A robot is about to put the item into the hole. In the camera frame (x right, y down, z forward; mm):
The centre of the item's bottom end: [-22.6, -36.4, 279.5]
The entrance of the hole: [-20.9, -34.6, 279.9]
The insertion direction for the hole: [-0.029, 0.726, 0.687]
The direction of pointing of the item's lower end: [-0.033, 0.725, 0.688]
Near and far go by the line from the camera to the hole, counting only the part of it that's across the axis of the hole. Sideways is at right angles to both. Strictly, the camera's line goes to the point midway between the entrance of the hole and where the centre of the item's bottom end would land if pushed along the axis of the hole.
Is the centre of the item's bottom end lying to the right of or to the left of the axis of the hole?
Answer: Left
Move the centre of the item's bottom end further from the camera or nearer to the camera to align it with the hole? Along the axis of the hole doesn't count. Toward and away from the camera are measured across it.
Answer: Nearer
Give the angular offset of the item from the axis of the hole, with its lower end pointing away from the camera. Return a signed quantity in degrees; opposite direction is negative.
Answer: 0
